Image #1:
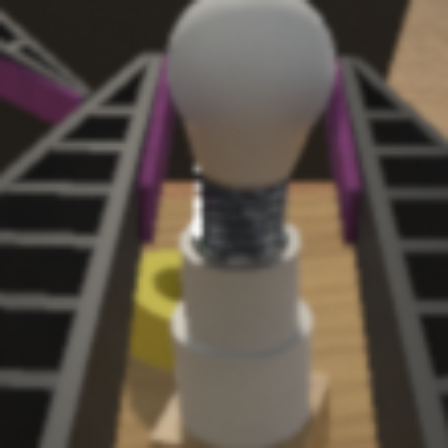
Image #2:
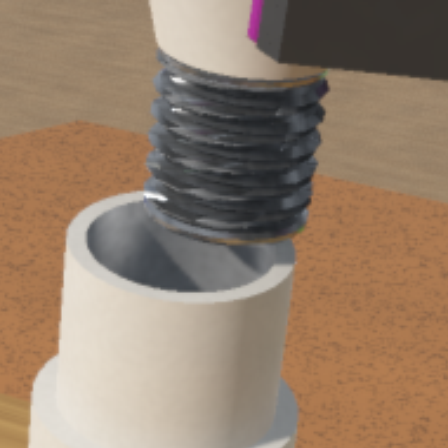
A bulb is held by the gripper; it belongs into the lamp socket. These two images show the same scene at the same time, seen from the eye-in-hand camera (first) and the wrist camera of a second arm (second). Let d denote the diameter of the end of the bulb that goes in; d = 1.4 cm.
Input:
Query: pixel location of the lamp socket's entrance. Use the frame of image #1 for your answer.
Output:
[240, 240]
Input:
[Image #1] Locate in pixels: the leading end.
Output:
[239, 241]
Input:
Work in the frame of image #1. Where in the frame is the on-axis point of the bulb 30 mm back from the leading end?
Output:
[251, 60]
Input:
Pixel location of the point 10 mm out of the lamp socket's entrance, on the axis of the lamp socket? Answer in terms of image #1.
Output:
[238, 183]
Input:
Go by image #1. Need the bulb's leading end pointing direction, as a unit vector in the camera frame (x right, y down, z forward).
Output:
[-0.08, 0.91, 0.41]
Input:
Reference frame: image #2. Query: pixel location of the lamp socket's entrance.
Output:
[181, 244]
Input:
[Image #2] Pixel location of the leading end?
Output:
[225, 214]
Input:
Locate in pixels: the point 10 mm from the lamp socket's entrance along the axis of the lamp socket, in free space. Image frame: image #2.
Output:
[192, 131]
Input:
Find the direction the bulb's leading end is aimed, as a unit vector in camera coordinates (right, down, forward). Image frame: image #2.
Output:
[-0.10, 0.84, 0.53]
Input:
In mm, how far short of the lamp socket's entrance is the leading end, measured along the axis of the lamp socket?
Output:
2 mm
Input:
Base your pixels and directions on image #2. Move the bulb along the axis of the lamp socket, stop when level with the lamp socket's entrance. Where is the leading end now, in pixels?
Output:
[222, 236]
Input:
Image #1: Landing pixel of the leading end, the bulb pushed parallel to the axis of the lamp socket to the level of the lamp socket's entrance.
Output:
[239, 252]
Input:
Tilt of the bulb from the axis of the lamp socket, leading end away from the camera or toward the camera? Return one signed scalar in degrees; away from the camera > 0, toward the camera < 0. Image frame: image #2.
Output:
-5.3
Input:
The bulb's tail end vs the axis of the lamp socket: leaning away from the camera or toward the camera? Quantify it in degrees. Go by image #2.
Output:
away, 5.3°
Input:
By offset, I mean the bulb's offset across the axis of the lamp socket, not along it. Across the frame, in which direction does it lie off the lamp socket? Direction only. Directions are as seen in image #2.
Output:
right
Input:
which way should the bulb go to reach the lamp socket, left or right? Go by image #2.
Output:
left
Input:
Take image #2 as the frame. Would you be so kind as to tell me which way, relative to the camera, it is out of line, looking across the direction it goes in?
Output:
Away from the camera
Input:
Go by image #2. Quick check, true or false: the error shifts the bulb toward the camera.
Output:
False
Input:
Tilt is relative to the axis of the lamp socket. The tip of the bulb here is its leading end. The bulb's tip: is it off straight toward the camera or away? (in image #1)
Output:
Away, by 3.5°.
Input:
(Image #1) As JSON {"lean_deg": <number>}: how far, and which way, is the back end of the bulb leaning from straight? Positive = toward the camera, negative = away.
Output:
{"lean_deg": 3.5}
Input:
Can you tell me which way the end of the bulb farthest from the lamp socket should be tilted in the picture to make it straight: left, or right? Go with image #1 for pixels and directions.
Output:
Left
